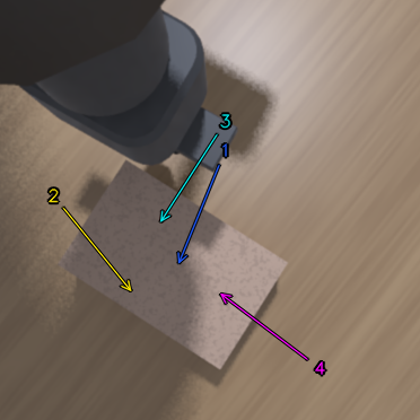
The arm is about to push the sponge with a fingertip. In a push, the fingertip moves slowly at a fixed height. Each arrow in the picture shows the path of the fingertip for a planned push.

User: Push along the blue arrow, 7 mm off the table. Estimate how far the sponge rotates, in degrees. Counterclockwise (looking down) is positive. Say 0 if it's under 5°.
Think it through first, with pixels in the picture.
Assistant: The push goes from [219, 165] to [179, 262].
In the picture, it goes mostly down.
The center of mass is at [176, 262].
The push's line passes through the center of mass.
Pushing down, through the center of mass, slides it with almost no turn.
Answer: 0
